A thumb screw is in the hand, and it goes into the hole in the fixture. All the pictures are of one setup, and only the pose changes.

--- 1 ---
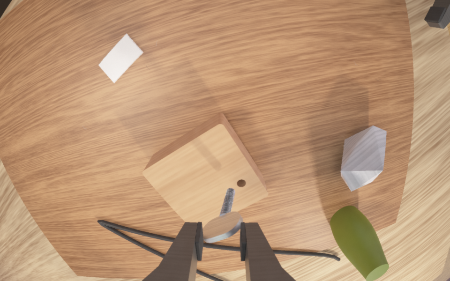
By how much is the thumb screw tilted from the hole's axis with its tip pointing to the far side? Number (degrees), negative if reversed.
2
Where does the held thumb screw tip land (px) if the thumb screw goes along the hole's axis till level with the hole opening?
(230, 183)
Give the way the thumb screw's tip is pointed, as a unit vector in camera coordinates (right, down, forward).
[0.16, -0.35, 0.92]
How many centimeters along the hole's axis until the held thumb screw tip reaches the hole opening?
1.0 cm

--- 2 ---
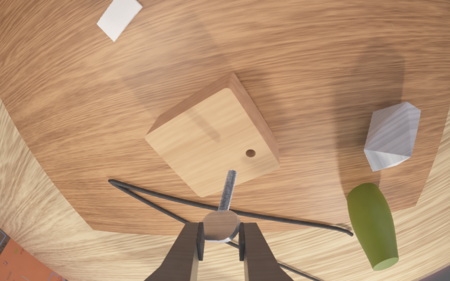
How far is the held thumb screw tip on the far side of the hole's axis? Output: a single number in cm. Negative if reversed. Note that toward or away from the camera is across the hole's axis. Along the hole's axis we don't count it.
0.6
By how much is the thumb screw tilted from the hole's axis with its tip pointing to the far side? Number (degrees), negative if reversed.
-14
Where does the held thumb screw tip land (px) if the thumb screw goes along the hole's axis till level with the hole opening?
(234, 159)
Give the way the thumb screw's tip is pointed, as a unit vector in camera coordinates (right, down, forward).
[0.21, -0.74, 0.64]
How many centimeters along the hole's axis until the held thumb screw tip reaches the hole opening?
1.2 cm

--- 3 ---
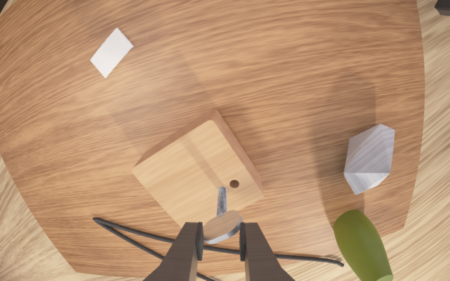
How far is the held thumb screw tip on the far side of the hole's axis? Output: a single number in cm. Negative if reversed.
0.5
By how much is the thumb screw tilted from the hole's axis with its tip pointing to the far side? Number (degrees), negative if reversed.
0
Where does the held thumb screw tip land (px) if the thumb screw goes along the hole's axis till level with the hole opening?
(222, 189)
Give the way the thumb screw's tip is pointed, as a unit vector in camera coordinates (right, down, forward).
[0.00, -0.38, 0.93]
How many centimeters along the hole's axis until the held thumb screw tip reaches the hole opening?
0.0 cm

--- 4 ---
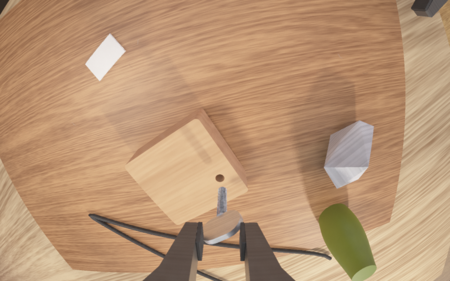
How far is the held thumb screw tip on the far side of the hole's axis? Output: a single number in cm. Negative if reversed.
0.2
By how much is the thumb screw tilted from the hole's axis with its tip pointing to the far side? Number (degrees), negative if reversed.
0
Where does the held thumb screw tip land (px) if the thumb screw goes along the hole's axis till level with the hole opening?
(222, 180)
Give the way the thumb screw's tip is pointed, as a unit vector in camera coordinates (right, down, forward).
[0.00, -0.38, 0.93]
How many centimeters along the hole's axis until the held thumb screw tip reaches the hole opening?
1.2 cm

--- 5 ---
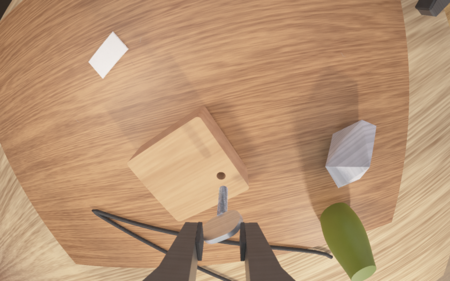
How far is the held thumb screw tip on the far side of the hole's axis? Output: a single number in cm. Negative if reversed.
0.2
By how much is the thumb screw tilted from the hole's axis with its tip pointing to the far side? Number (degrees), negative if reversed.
0
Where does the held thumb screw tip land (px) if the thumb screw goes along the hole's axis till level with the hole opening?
(224, 178)
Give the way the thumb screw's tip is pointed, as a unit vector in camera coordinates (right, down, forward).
[0.02, -0.40, 0.92]
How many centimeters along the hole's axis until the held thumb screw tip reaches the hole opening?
1.3 cm

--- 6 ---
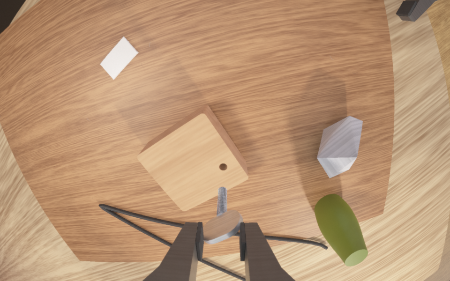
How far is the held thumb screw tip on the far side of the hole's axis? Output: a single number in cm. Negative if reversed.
0.0
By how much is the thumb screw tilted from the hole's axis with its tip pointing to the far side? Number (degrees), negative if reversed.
0
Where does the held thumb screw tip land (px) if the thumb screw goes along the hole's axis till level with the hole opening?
(223, 167)
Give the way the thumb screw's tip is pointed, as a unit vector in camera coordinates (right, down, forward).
[0.00, -0.38, 0.93]
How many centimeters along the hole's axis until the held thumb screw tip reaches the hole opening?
3.2 cm

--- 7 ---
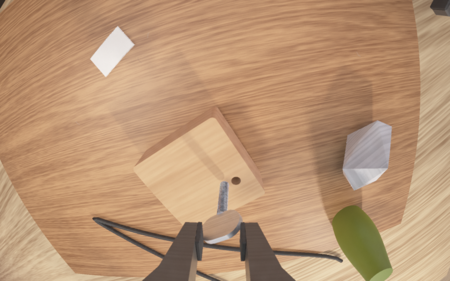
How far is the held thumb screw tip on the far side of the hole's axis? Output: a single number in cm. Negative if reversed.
0.0
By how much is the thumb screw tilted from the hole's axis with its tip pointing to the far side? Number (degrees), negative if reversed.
-7
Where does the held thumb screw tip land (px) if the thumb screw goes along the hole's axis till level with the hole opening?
(224, 181)
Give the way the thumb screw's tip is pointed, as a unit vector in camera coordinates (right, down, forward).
[0.05, -0.49, 0.87]
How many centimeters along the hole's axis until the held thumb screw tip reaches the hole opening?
0.3 cm

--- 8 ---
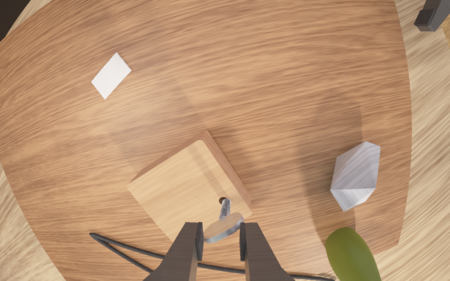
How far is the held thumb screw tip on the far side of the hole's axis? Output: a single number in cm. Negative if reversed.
0.0
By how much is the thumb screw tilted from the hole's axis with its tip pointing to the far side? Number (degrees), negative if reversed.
8
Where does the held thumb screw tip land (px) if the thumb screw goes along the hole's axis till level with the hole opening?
(226, 201)
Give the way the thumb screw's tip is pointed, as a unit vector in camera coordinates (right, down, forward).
[0.06, -0.13, 0.99]
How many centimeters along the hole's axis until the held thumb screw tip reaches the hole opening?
0.1 cm
